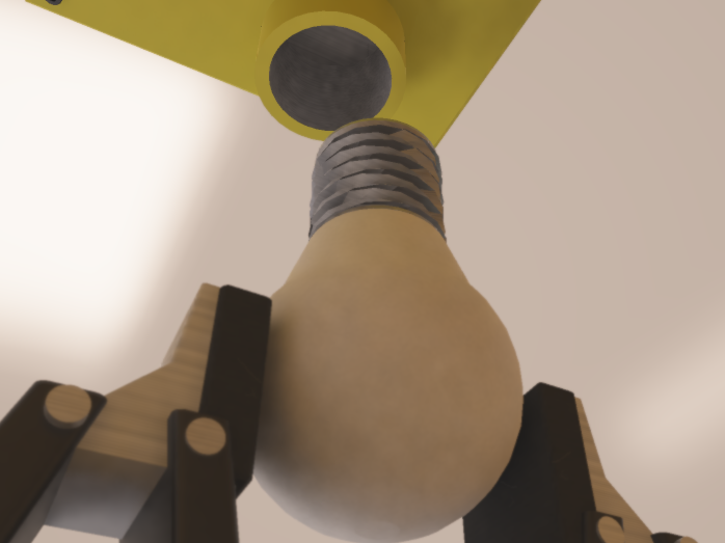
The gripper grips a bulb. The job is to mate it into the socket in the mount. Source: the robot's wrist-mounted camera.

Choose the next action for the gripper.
Move the bulb 10 mm left and 4 mm towards the camera. Then guide it straight in.

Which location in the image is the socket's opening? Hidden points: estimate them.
(330, 81)

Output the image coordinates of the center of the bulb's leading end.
(377, 166)

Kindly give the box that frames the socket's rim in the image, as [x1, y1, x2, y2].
[268, 25, 391, 130]

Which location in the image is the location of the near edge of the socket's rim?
(330, 25)

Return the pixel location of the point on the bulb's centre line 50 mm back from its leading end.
(377, 370)

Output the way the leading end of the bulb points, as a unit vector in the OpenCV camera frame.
[0.00, -0.77, 0.64]

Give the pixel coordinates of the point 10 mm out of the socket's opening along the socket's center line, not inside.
(328, 109)

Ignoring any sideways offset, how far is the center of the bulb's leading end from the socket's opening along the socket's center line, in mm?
22 mm

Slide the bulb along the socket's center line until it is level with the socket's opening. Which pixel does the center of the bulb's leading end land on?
(377, 100)

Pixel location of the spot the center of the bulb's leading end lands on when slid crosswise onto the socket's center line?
(326, 147)

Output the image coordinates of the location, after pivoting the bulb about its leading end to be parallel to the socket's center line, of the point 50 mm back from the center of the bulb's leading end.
(377, 370)
